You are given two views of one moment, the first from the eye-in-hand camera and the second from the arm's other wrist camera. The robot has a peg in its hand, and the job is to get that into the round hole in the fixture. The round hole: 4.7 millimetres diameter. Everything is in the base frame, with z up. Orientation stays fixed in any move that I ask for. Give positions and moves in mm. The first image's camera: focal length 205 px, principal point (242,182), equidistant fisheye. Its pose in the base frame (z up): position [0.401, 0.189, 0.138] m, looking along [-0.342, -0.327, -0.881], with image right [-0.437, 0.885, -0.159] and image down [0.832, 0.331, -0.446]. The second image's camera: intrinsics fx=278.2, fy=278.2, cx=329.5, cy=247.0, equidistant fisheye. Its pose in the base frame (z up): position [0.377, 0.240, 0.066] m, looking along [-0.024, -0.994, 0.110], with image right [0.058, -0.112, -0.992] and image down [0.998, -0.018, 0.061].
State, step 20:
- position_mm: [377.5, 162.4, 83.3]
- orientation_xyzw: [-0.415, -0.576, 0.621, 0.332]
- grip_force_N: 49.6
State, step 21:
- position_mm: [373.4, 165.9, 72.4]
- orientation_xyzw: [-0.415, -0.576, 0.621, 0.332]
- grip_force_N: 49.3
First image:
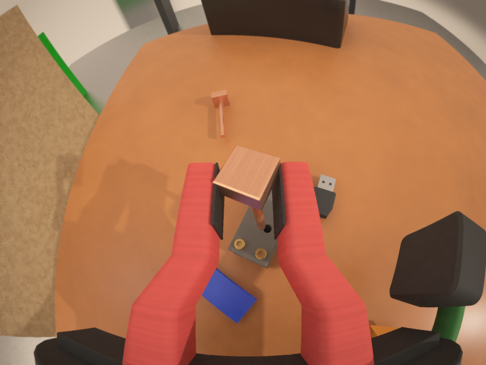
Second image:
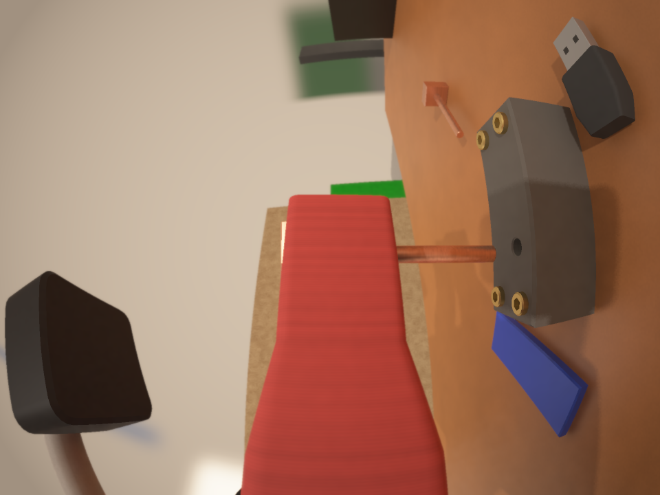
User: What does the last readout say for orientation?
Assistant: [-0.415, -0.576, 0.621, 0.332]
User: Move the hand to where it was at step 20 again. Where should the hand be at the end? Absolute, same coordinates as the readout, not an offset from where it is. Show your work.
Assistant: Now at [373.4, 165.9, 72.4]
Move by [4.1, -3.5, 10.9]
x: 373.4 + 4.1 = 377.5
y: 165.9 - 3.5 = 162.4
z: 72.4 + 10.9 = 83.3
Final answer: [377.5, 162.4, 83.3]
